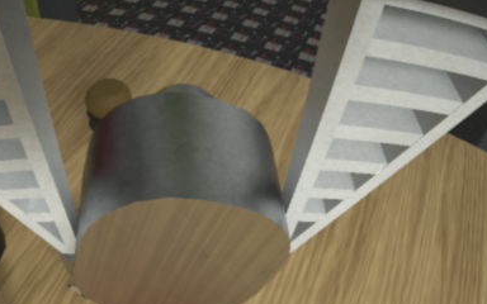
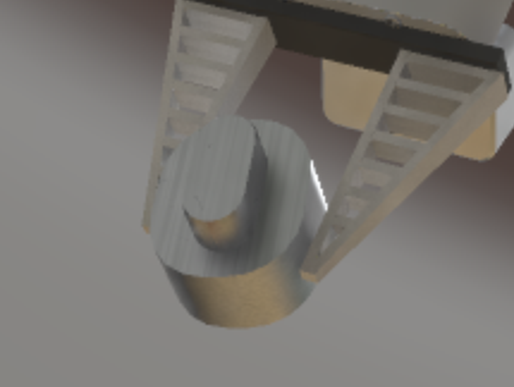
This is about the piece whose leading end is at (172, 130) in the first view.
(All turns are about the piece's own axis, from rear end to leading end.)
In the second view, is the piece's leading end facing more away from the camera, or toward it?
Toward
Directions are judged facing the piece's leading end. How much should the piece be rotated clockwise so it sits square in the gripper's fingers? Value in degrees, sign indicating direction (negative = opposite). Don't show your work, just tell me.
16.8
